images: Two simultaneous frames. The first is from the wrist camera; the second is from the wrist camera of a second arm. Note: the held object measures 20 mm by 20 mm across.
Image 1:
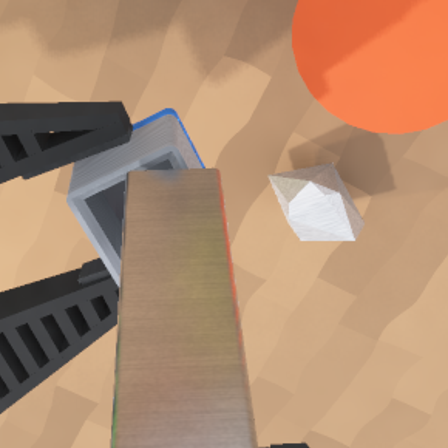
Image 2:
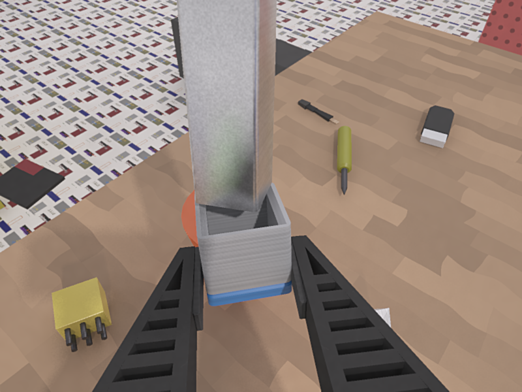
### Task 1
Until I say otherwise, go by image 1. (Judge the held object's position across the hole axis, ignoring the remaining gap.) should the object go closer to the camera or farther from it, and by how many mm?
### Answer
farther from the camera, 3.2 mm

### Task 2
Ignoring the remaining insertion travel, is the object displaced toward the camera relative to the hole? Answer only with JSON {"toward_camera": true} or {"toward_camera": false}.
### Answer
{"toward_camera": true}

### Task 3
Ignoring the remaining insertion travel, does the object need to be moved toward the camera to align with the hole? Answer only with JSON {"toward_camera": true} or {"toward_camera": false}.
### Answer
{"toward_camera": false}

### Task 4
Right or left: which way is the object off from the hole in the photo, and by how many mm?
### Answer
Right, 5.9 mm

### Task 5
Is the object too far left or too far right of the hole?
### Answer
right

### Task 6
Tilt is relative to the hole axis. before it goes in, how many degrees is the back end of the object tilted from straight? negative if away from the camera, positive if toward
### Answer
-4°

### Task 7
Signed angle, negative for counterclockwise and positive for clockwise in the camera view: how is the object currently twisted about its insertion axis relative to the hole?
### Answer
25°

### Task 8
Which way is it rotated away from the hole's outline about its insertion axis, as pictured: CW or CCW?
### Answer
CW

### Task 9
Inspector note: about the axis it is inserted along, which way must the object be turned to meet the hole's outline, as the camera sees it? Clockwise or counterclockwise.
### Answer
counterclockwise
